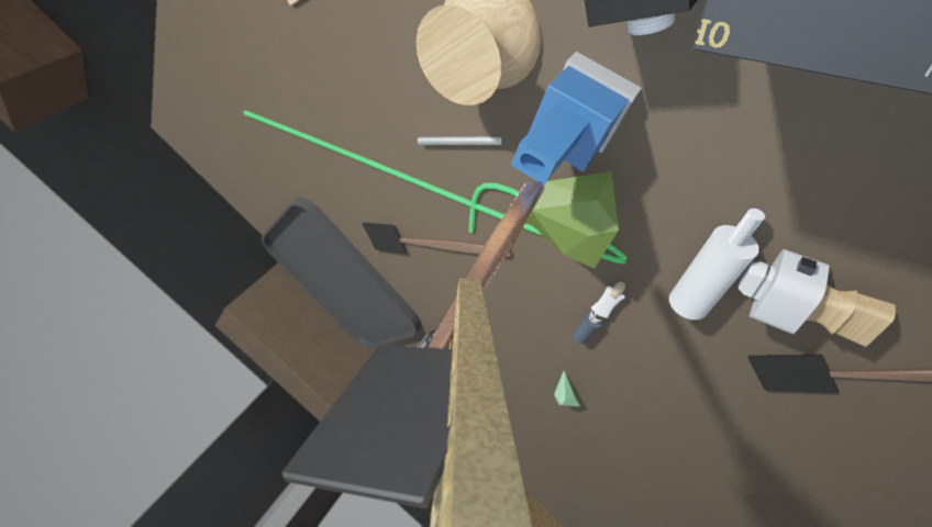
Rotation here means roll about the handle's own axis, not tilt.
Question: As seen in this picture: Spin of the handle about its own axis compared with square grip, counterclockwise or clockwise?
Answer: Counterclockwise
